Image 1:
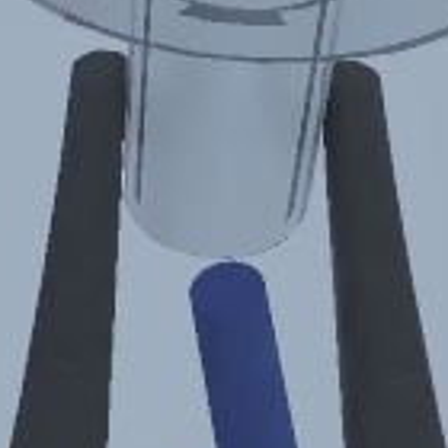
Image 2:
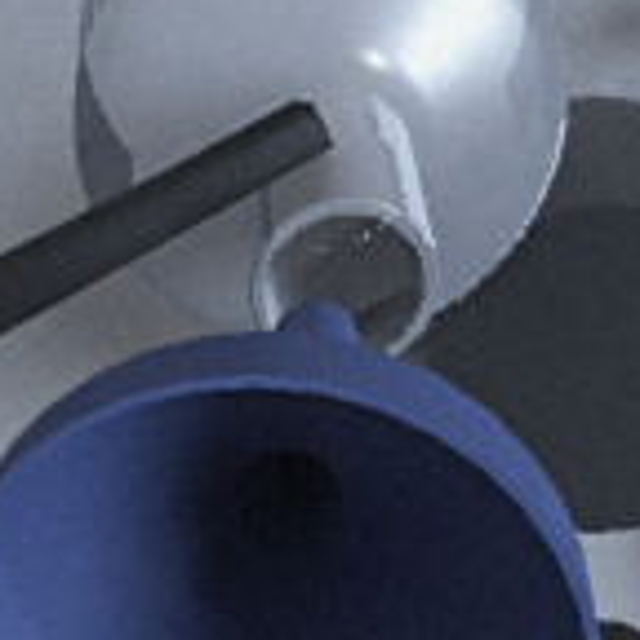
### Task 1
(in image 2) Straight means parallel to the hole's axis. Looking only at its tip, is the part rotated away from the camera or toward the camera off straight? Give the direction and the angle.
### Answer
Away from the camera, 11°
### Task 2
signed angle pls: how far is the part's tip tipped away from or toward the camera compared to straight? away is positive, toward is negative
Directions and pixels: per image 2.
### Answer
+11°
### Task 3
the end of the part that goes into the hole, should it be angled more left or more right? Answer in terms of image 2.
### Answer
left
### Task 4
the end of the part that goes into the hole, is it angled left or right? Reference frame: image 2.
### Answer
right
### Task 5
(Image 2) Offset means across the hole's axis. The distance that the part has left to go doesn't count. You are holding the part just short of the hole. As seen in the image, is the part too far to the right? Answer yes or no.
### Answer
No
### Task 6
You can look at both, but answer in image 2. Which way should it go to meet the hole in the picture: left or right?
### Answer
Right
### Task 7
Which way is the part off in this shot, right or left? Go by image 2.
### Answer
It's off to the left.
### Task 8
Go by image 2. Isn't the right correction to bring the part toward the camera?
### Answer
No
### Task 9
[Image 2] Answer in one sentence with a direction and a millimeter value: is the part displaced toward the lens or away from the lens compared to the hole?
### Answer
It is displaced 1.2 mm toward the lens.
